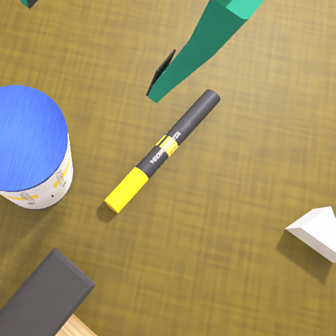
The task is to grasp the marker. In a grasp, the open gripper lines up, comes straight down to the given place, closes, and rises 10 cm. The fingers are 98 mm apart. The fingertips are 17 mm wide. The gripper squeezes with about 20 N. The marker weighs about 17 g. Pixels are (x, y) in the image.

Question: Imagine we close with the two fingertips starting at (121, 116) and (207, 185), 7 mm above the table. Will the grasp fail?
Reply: No.
